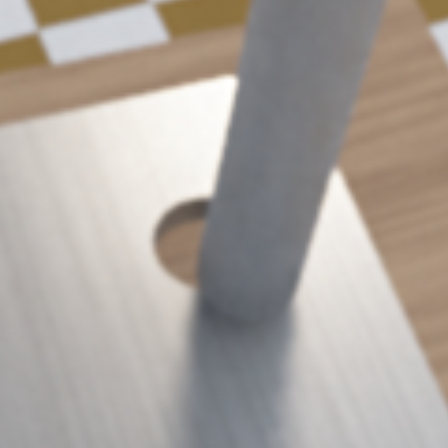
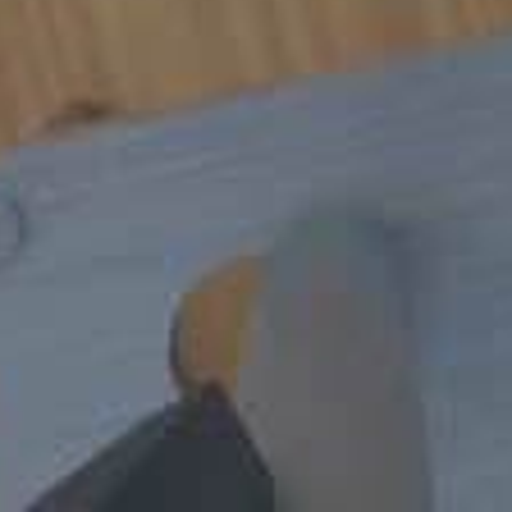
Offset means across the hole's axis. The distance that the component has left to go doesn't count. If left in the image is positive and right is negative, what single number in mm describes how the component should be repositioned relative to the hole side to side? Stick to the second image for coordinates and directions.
+5 mm
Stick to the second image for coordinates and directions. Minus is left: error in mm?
5 mm
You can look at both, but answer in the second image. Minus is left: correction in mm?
-5 mm
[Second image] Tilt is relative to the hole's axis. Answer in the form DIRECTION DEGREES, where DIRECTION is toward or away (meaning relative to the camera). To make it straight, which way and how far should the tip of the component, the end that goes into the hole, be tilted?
toward 3
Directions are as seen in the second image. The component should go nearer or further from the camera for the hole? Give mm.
Further, 6 mm.
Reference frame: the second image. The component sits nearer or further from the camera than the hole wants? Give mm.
Nearer, 6 mm.
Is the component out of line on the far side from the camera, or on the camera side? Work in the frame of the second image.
On the camera side, 6 mm.
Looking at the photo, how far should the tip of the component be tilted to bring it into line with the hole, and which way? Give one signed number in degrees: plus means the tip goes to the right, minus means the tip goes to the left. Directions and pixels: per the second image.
3°
